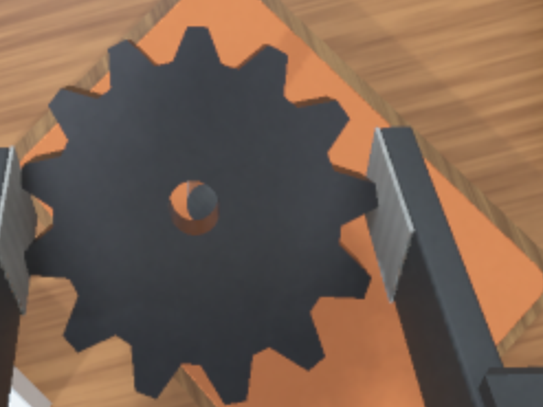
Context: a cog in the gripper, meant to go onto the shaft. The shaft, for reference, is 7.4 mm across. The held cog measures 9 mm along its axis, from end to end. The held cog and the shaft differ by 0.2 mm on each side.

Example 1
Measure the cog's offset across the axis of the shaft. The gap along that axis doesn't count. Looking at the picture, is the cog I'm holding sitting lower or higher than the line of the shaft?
higher
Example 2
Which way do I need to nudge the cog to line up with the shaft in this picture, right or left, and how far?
Right, 2.4 mm
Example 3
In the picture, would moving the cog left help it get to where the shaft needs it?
No
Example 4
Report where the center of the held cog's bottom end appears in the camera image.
(193, 195)
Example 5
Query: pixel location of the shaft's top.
(207, 205)
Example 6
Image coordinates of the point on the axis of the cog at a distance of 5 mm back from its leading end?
(194, 202)
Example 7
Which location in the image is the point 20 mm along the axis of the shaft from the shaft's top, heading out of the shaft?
(210, 228)
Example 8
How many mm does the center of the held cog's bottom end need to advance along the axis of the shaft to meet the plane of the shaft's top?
Can't tell exactly from nearly end-on: about 6 to 21 mm. A side view would help.
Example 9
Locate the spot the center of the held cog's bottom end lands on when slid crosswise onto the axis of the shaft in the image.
(209, 220)
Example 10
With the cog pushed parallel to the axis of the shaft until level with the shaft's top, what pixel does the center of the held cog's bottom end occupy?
(193, 182)
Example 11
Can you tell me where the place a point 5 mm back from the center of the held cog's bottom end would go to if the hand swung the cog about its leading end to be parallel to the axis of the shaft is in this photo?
(194, 200)
